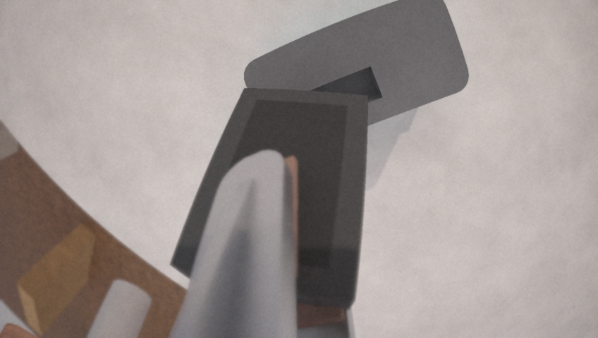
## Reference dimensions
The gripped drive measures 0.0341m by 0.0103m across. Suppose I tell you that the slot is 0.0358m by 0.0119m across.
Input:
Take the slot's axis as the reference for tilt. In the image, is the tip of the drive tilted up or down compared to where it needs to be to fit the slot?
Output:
up
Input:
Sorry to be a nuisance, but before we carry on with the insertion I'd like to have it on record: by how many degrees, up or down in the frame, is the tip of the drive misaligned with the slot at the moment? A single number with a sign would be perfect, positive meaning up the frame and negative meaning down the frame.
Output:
+30°
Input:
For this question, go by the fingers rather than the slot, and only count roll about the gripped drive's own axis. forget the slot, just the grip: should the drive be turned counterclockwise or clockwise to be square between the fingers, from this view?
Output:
counterclockwise
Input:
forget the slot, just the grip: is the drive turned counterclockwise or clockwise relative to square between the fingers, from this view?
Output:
clockwise
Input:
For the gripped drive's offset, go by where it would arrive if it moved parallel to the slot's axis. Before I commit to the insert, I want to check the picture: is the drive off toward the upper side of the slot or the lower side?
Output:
It's off toward the upper side in the picture.
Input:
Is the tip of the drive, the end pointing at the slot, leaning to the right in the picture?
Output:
Yes
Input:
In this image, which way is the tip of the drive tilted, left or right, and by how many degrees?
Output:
Right, 4 degrees
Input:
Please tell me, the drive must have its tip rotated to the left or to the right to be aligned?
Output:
To the left.
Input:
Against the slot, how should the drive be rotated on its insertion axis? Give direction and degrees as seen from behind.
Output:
Anticlockwise 25°
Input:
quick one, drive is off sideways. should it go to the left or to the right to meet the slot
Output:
to the right
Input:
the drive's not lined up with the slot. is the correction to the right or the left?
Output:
to the right
